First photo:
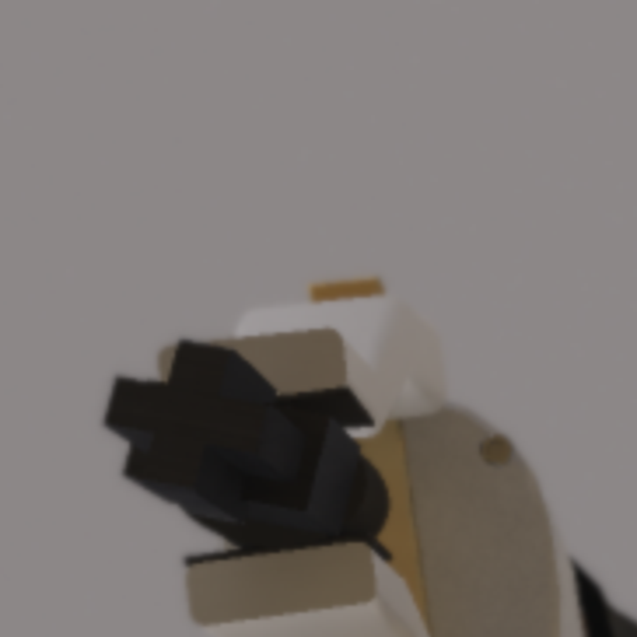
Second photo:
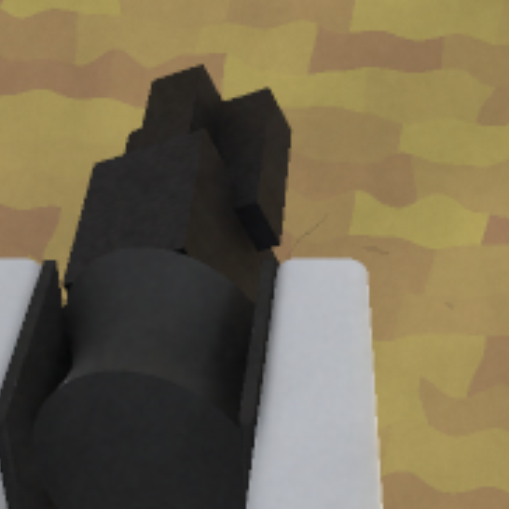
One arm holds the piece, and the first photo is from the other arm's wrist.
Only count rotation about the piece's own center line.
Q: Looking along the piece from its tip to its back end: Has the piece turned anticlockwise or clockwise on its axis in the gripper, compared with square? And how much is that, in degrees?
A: Clockwise, 20°

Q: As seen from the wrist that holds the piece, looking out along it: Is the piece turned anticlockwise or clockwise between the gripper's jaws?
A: Anticlockwise
